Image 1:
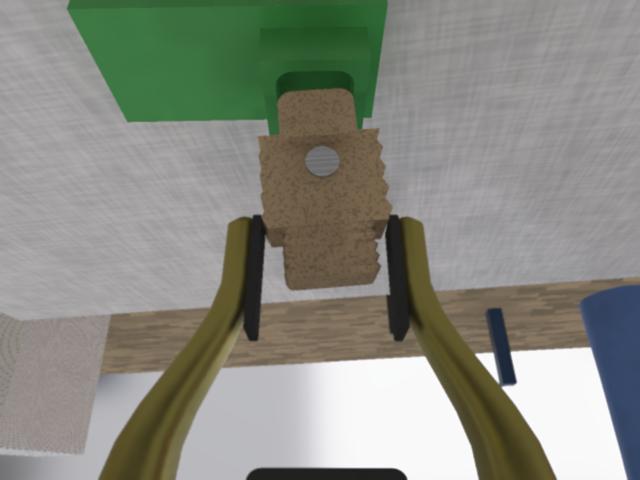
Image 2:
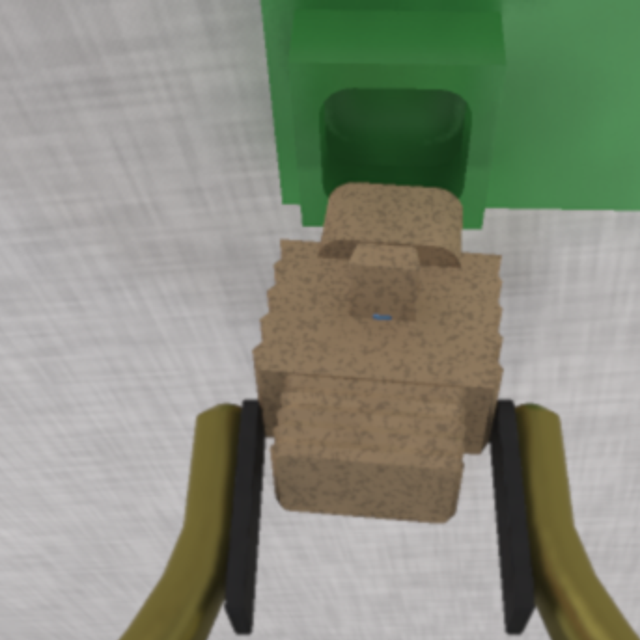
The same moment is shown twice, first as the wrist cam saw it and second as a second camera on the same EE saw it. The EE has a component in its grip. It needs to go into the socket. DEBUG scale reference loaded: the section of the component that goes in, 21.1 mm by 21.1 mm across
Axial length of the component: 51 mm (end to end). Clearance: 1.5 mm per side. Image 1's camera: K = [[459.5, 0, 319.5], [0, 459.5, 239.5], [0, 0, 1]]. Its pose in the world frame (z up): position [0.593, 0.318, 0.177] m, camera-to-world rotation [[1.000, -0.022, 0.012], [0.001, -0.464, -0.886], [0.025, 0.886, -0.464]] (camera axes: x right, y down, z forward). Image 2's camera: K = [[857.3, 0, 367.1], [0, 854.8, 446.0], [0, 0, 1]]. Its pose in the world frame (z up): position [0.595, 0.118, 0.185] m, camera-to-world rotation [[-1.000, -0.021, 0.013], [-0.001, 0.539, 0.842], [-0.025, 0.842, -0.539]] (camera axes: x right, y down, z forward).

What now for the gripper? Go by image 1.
Swing the component's tail end 4° left and 7° closer to the camera, pivoting on its tip. Shift the component 7 mm farther from the camera. Then guide it straight in.

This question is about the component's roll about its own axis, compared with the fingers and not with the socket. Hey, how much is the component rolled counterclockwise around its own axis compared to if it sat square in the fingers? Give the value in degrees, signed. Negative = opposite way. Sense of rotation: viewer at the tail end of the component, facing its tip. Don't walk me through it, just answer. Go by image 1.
-1

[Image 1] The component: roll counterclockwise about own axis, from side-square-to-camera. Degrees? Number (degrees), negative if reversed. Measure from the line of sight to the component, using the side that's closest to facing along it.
-4

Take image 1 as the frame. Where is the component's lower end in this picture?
x=315, y=112

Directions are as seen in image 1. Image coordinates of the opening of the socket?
x=315, y=101

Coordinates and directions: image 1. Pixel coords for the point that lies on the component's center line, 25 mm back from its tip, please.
x=322, y=188

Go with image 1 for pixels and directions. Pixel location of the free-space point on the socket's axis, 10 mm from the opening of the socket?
x=315, y=125

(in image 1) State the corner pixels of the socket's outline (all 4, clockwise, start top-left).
x=274, y=71, x=355, y=70, x=350, y=126, x=280, y=127

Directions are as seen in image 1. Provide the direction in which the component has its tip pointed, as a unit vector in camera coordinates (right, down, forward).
[-0.09, -0.93, 0.36]

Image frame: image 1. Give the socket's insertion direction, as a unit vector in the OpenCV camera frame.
[-0.03, -0.89, 0.46]

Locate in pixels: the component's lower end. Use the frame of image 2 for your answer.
x=393, y=238

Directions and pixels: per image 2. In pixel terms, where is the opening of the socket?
x=394, y=154

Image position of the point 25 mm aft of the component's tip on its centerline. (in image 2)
x=381, y=345

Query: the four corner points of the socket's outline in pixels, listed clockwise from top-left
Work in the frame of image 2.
x=316, y=87, x=476, y=89, x=461, y=212, x=323, y=209

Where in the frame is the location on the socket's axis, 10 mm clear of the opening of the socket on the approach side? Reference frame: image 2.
x=393, y=196

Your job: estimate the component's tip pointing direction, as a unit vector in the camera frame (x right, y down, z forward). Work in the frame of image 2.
[0.09, -0.77, 0.63]

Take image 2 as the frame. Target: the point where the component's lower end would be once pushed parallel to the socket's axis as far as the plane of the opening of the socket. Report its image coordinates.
x=394, y=189

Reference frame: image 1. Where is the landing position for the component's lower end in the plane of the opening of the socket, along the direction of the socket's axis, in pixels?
x=314, y=83

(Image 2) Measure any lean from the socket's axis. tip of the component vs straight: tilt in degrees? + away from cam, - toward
+7°

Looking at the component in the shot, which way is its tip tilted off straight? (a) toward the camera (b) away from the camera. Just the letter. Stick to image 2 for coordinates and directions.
b
